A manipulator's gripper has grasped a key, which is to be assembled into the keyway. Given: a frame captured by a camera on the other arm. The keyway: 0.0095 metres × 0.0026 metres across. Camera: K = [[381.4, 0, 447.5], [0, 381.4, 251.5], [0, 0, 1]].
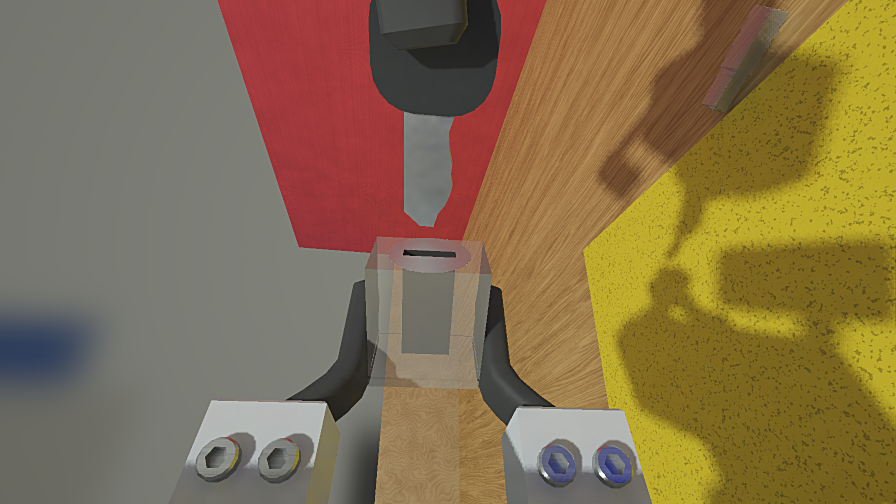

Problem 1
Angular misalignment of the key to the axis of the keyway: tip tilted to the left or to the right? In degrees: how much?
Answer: 0 deg
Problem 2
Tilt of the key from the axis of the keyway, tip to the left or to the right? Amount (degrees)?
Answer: 0 deg
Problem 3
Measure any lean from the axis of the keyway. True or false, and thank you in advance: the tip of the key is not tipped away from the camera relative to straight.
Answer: False
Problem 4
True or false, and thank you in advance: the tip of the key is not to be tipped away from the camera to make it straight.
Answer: True
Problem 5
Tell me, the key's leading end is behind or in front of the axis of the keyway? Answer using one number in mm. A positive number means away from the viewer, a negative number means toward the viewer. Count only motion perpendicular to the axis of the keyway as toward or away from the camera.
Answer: +8.9
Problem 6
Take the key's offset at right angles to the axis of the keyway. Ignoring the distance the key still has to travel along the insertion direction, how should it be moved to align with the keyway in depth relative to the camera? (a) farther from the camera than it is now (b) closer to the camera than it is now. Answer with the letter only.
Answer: b
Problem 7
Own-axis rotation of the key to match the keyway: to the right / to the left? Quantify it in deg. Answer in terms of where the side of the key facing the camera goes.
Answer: 3 deg right
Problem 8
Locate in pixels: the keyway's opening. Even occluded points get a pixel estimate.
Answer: [429, 253]
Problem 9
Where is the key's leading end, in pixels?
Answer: [426, 223]
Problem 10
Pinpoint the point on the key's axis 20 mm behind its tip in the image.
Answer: [431, 122]
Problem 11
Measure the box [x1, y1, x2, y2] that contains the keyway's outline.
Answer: [402, 249, 456, 258]
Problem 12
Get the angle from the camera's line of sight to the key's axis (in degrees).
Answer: 59
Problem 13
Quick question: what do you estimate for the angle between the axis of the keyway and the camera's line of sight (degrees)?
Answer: 65
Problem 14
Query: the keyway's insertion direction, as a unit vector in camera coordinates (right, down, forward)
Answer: [-0.06, 0.91, 0.41]
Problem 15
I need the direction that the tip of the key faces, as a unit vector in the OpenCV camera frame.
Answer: [-0.07, 0.81, 0.58]
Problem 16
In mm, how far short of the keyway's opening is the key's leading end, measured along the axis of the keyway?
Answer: 2.5 mm
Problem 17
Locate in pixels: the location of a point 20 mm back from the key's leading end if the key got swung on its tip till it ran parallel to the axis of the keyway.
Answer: [431, 118]
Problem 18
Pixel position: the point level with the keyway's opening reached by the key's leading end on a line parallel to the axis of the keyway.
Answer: [426, 235]
